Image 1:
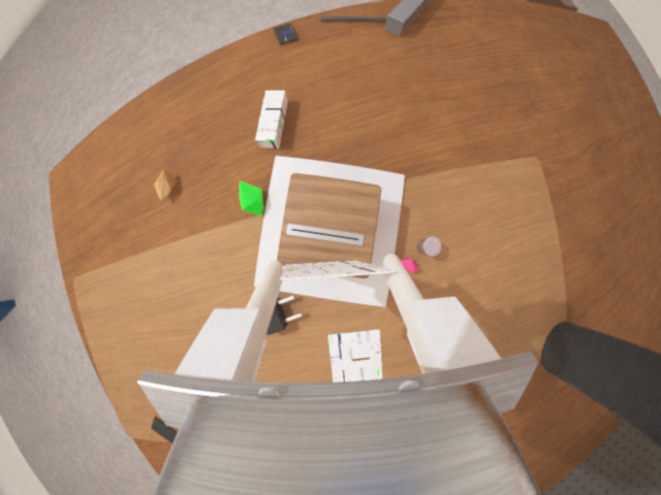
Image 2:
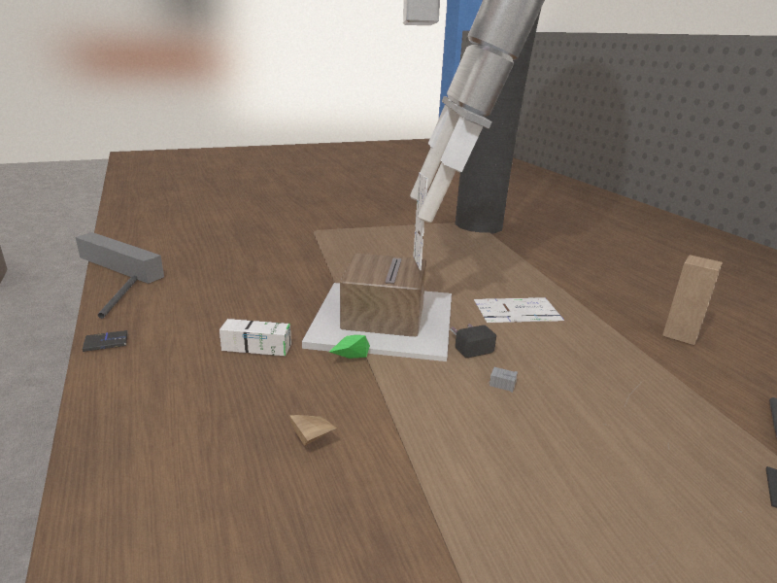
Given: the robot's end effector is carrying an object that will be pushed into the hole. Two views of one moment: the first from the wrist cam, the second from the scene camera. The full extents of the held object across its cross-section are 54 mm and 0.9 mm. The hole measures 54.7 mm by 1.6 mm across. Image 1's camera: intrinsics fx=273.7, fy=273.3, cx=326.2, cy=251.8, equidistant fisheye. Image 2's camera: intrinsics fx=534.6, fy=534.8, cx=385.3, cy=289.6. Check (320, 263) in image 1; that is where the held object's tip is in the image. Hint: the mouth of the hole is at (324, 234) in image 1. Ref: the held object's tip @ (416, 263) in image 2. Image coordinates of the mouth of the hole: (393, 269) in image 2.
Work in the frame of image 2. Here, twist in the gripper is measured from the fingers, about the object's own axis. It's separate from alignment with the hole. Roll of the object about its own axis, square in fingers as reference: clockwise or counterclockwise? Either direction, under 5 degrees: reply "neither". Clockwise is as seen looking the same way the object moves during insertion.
neither
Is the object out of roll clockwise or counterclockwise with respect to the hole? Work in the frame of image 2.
counterclockwise
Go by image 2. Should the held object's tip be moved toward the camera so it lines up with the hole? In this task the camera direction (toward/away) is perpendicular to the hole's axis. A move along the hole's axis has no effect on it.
no
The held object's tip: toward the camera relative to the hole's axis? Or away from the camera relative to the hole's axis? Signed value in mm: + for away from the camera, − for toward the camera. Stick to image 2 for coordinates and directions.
-1.4
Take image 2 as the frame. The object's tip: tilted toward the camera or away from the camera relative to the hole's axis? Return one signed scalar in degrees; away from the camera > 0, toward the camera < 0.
-8
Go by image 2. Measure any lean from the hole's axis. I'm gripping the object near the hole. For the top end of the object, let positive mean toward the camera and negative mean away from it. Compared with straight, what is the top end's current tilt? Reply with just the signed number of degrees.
-8
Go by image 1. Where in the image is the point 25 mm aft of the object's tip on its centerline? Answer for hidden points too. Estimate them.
(324, 265)
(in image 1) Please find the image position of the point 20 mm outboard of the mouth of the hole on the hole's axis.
(324, 232)
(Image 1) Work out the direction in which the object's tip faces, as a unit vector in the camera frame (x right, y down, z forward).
[-0.12, -0.03, 0.99]
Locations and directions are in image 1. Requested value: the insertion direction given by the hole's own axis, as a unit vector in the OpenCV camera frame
[0.02, 0.00, 1.00]
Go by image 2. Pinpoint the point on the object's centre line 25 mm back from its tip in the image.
(418, 238)
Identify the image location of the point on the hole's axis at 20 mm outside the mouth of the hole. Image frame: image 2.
(394, 251)
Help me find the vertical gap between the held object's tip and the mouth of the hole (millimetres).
8.9
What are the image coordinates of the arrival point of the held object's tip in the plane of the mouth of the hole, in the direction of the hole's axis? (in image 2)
(416, 271)
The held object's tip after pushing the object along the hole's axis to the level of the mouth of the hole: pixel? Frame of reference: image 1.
(321, 262)
